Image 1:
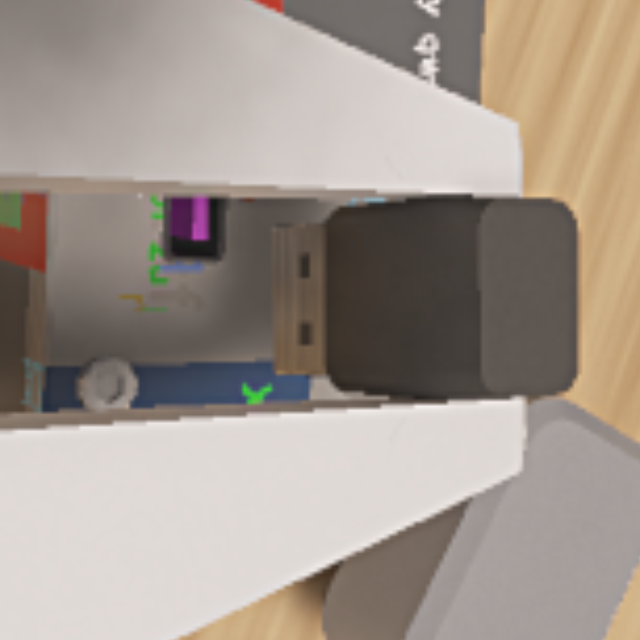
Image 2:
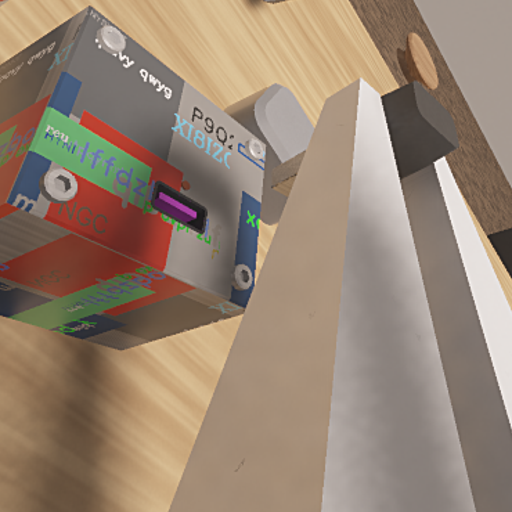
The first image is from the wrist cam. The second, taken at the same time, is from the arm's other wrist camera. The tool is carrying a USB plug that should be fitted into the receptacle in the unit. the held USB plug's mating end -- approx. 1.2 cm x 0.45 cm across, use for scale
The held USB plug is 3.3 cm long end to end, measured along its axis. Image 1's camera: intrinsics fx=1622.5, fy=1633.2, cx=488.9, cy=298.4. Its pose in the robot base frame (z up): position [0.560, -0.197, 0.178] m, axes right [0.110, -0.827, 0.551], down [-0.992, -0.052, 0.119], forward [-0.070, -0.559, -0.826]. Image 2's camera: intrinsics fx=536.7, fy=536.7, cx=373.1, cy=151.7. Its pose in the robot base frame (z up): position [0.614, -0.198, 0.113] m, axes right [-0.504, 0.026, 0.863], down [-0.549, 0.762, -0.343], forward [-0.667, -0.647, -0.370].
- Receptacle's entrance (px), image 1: (196, 189)
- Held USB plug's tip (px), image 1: (295, 299)
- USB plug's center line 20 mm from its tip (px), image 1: (427, 298)
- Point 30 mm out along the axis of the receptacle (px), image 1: (350, 213)
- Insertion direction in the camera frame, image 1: [-0.55, -0.12, 0.83]
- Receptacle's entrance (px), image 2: (180, 208)
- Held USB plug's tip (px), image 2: (293, 191)
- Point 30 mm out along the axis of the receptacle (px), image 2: (304, 156)
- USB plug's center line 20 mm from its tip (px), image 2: (376, 147)
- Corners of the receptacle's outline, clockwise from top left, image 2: (158, 183), (205, 210), (202, 231), (153, 205)
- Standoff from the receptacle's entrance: 22 mm
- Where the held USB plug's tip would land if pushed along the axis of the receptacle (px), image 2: (208, 224)
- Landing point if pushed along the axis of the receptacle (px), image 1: (190, 271)
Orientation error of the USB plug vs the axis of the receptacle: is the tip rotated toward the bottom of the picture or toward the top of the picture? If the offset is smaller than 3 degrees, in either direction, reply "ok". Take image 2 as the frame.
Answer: Down
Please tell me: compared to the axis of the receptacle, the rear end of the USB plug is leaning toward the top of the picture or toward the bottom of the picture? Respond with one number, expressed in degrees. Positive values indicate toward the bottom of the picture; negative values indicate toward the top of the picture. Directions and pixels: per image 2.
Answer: -5.8
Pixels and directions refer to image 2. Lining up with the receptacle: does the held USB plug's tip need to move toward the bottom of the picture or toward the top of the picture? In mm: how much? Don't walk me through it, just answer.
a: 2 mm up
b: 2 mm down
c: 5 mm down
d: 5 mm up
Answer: d
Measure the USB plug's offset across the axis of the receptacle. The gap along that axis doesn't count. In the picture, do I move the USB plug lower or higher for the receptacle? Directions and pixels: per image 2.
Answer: Move it higher in the picture.
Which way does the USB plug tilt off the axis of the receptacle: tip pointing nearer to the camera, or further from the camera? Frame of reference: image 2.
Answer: Further
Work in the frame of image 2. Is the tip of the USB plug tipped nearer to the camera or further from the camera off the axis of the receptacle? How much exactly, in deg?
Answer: 4.4 degrees further
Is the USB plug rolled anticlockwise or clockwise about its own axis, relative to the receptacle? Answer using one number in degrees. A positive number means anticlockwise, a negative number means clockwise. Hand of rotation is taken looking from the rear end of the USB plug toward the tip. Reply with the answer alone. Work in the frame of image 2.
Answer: 0.0
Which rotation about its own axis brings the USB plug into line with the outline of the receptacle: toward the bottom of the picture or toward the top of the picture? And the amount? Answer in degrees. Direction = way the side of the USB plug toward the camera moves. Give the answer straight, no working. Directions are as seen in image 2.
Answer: 0.0 degrees
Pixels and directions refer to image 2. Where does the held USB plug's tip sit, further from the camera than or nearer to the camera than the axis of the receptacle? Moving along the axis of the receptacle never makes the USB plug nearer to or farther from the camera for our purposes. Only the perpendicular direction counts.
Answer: Further
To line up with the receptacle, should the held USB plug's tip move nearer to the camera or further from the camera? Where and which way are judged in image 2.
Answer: Nearer
